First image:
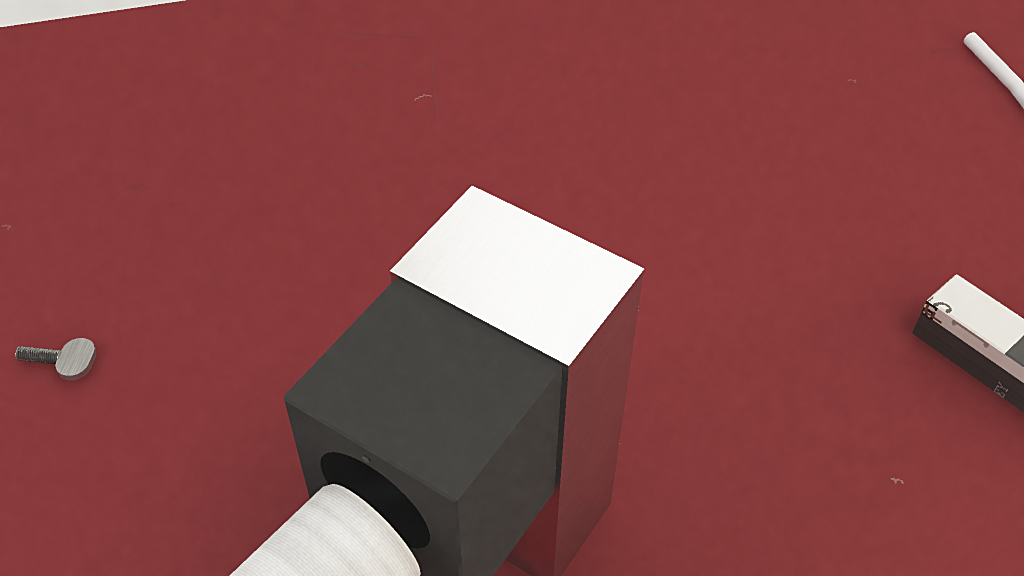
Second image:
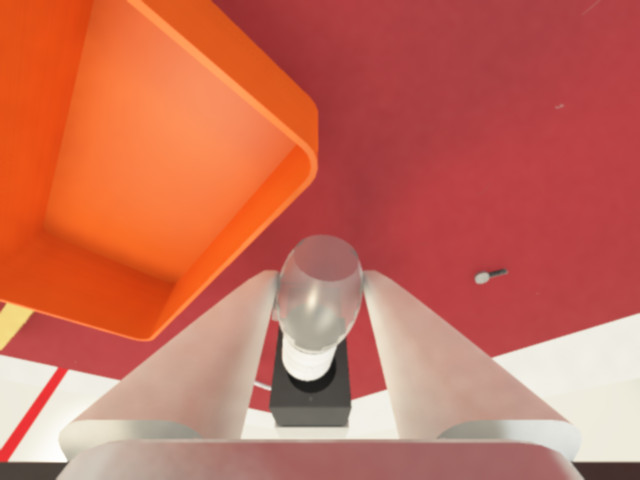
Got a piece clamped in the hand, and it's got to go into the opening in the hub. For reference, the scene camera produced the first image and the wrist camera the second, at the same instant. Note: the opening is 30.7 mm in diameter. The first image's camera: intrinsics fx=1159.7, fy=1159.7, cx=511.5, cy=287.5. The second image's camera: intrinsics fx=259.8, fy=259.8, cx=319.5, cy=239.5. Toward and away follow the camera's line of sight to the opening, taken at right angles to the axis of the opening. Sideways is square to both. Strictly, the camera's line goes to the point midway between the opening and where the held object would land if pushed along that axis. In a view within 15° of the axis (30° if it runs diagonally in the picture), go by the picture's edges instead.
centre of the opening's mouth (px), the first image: [374, 501]
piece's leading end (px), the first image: [373, 531]
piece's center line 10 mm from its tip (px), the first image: [341, 564]
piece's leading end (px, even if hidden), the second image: [307, 355]
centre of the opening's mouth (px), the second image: [311, 365]
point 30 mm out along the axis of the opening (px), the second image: [310, 343]
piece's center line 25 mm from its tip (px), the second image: [311, 334]
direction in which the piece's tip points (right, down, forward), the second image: [-0.12, 0.75, 0.65]
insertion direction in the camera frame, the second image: [0.00, 0.72, 0.69]
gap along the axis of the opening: 4.5 mm
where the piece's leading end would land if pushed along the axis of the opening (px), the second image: [307, 358]
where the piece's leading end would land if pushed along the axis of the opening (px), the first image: [385, 516]
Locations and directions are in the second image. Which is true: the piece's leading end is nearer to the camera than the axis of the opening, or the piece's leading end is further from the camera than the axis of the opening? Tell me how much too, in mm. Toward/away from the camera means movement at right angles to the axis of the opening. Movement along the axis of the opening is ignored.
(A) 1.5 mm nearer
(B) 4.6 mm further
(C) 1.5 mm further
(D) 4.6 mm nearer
B
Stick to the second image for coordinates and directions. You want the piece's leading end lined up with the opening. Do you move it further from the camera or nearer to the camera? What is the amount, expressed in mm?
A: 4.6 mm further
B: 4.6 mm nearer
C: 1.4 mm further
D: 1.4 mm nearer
B
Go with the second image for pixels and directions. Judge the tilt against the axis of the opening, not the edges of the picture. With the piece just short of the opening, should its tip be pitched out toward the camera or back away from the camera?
Back away from the camera
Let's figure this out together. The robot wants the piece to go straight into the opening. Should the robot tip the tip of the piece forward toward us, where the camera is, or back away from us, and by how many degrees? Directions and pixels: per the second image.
Back away from us, 2 degrees.
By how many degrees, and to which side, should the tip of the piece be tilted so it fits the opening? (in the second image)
7° to the right
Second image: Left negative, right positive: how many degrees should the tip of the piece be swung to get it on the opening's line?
7°
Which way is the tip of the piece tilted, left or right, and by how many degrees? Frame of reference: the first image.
Right, 6 degrees
